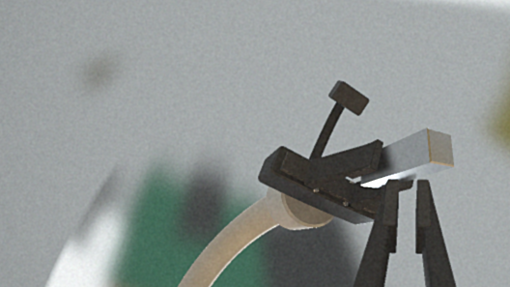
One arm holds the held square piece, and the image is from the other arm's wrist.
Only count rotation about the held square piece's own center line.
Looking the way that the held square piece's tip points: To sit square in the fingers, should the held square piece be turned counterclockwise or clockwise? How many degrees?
Counterclockwise, 18°

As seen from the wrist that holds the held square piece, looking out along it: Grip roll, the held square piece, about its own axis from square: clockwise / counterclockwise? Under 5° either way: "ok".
Clockwise

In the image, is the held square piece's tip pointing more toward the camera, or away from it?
Toward
